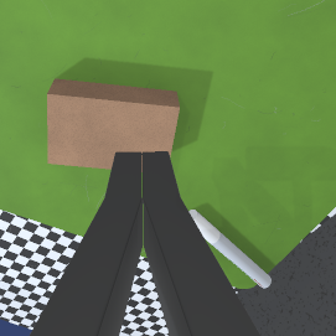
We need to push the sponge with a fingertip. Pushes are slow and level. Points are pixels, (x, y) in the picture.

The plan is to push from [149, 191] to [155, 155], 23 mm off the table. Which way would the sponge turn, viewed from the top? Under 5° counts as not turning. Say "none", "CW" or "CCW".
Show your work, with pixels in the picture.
In the picture, it goes mostly up.
The center of mass is at [112, 127]. Projected to the push's height, it's at [111, 132].
The push's line passes right of the center of mass.
Pushing up, right of the center of mass, turns it counterclockwise.
Answer: CCW
